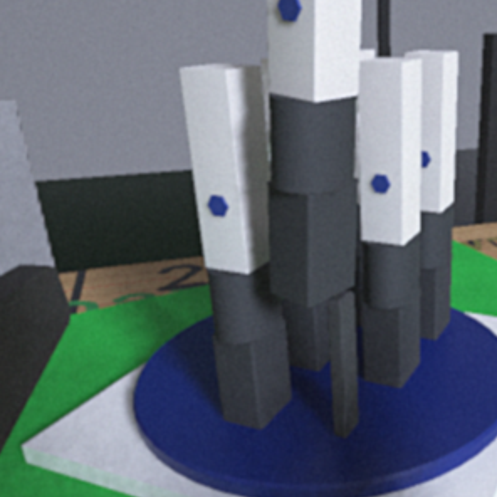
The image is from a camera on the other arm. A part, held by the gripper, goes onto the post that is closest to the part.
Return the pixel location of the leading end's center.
[313, 289]
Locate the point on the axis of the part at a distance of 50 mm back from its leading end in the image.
[314, 47]
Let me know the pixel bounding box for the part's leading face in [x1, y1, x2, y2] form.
[268, 270, 355, 309]
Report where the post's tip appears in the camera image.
[340, 295]
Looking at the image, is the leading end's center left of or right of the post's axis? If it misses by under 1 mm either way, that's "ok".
left
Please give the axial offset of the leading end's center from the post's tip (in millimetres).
2.9 mm
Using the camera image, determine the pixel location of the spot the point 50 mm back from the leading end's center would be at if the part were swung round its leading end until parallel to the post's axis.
[297, 45]
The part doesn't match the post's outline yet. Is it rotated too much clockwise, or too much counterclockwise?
It's rotated too much clockwise.
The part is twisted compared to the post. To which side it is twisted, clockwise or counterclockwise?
Clockwise
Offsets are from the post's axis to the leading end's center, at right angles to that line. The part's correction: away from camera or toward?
Away from the camera.
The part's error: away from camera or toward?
Toward the camera.
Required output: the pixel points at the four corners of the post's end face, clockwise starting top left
[329, 300], [342, 289], [351, 290], [339, 301]
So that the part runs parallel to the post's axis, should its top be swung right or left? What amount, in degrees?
left, 4°
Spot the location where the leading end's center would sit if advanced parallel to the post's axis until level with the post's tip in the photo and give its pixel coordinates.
[313, 300]
